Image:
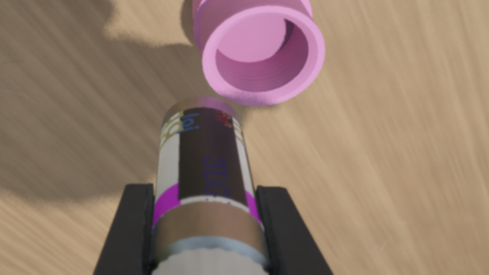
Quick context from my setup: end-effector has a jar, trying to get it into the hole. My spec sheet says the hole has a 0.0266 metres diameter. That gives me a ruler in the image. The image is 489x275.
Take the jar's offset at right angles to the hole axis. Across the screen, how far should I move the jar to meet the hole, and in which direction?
21.3 mm to the right
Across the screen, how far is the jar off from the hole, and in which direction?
21.3 mm to the left
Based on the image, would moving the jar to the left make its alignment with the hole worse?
Yes
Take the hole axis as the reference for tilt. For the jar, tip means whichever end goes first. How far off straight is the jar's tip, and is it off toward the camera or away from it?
6°, away from the camera
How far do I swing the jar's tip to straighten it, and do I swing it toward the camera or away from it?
6°, toward the camera
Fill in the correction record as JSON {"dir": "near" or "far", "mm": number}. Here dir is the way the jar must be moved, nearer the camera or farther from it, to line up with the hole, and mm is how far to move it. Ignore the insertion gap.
{"dir": "near", "mm": 19.1}
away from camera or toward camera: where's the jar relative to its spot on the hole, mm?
away from camera, 19.1 mm
